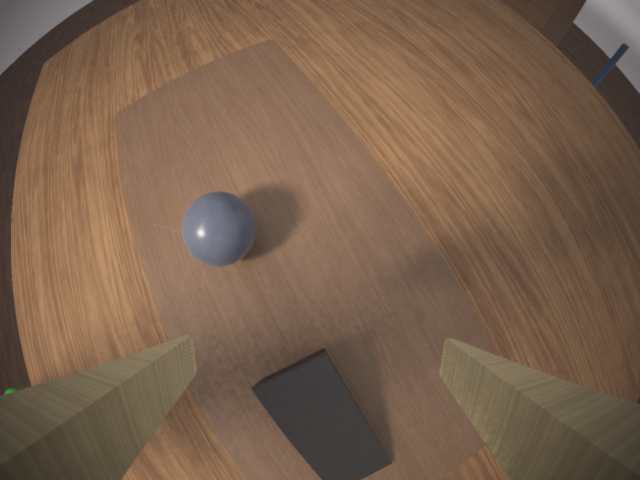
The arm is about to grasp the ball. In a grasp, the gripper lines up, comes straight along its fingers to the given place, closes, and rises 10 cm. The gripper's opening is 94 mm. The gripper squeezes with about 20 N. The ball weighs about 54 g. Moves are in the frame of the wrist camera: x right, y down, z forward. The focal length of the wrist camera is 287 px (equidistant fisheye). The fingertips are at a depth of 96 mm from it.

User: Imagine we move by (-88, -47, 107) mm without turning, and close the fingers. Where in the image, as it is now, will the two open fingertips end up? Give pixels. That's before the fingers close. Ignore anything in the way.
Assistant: (151, 235) and (262, 235)

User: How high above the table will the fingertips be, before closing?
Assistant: 27 mm

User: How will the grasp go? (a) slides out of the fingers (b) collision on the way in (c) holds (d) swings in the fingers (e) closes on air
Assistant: c

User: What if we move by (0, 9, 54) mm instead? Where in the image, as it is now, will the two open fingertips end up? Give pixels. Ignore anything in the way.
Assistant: (235, 333) and (402, 335)

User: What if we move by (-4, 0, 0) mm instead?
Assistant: (186, 353) and (433, 358)

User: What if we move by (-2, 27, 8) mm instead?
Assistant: (206, 402) and (423, 406)

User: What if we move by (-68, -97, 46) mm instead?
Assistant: (130, 152) and (279, 139)

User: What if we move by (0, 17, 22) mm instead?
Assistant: (217, 369) and (419, 371)

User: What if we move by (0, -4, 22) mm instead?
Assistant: (213, 328) and (423, 330)

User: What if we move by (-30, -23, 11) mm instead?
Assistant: (140, 286) and (361, 296)

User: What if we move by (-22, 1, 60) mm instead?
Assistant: (202, 315) and (363, 321)
